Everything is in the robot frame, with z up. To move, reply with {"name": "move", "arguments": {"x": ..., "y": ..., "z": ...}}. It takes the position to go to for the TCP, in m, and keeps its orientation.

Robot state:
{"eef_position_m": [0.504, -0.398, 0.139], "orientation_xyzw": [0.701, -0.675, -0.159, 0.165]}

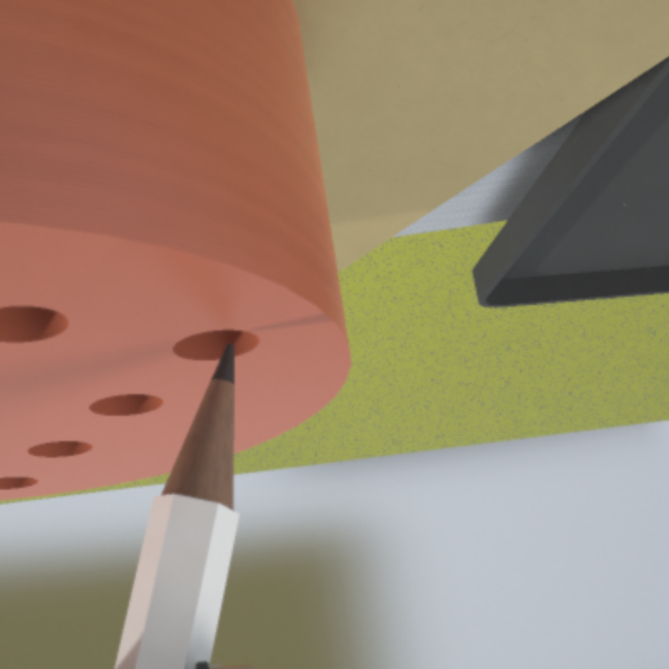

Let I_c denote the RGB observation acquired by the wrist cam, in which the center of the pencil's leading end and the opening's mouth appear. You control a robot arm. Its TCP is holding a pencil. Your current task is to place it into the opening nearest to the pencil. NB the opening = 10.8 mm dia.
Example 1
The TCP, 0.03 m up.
{"name": "move", "arguments": {"x": 0.504, "y": -0.398, "z": 0.169}}

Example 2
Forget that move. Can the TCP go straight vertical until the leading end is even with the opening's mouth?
{"name": "move", "arguments": {"x": 0.504, "y": -0.398, "z": 0.138}}
